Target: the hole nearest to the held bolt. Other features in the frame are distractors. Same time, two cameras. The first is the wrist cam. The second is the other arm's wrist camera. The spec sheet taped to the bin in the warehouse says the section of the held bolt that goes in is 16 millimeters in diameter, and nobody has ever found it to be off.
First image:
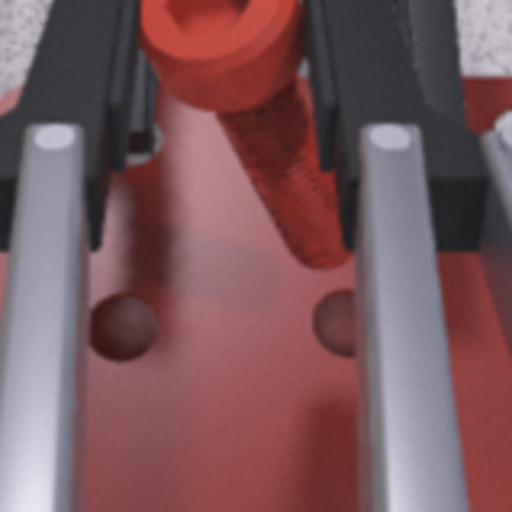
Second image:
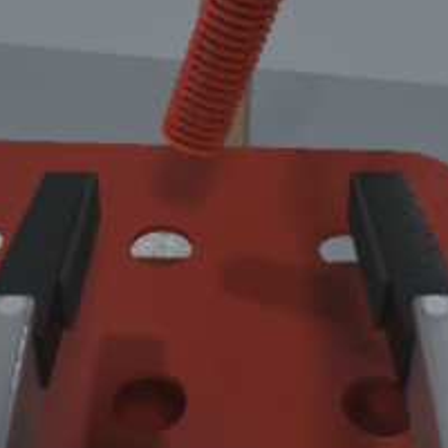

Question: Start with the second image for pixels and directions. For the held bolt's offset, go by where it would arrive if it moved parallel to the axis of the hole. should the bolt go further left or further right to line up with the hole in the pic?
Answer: further left

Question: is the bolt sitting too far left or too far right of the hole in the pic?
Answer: too far right

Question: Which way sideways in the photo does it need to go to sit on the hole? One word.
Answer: left

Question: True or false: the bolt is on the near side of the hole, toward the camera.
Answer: True

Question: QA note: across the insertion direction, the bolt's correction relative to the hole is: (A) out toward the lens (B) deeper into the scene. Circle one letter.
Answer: B

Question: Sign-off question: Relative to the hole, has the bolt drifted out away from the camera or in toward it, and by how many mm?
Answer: In toward the camera, 2.1 mm

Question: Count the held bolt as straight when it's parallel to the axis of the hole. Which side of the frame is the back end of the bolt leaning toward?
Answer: Right

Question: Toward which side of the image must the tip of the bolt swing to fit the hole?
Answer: Right
